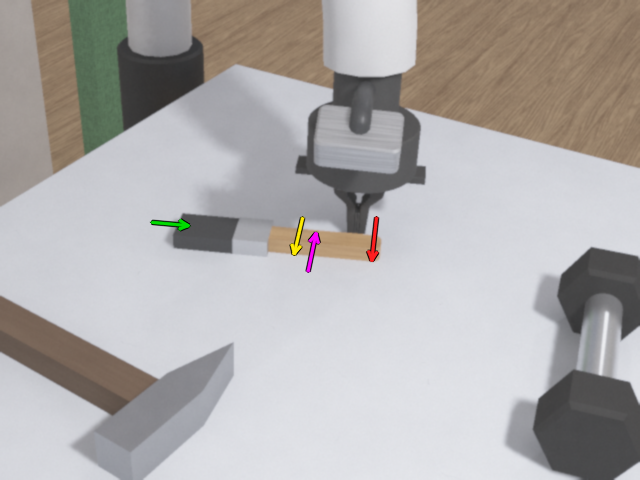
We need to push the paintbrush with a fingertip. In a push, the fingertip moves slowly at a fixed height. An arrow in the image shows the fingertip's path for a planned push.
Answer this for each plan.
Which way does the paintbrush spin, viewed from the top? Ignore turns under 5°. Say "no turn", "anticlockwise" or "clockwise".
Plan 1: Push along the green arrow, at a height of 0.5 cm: no turn
